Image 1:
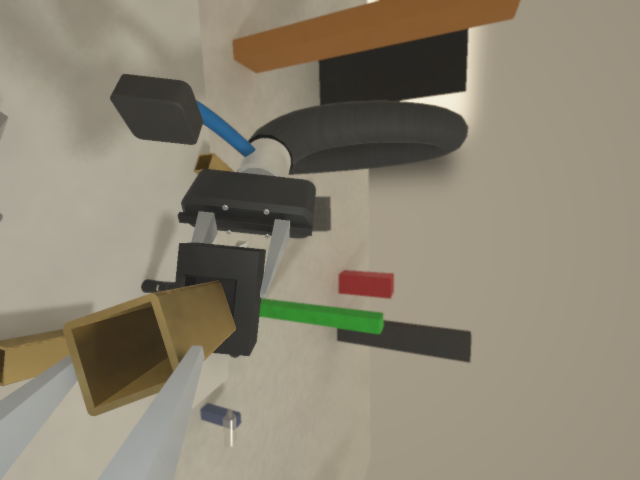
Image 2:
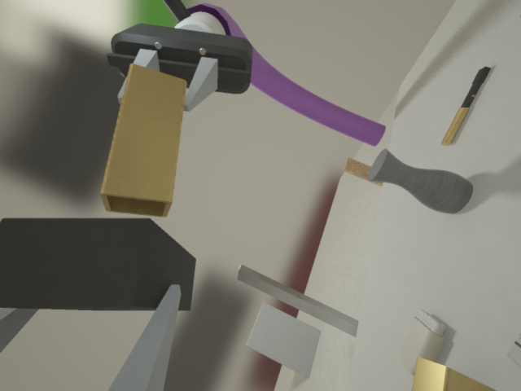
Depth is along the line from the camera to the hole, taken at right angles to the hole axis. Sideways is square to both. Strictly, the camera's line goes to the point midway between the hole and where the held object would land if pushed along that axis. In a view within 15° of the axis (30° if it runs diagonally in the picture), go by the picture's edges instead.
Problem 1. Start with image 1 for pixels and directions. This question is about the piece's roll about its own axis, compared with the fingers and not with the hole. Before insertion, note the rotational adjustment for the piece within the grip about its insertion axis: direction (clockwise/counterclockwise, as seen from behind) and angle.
Clockwise, 18.9°
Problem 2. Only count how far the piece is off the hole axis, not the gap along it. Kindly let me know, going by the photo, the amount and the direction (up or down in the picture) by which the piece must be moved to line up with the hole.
Up, 1 mm
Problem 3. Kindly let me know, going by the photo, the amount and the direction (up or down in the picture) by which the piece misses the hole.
Down, 1 mm
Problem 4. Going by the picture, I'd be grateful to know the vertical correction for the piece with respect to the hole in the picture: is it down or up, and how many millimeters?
Up, 1 mm
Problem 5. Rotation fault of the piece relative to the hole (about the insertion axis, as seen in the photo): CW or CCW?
CCW
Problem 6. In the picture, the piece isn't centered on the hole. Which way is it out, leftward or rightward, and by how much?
Rightward, 4 mm
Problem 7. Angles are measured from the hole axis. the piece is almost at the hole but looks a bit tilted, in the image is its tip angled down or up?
its tip is angled down.
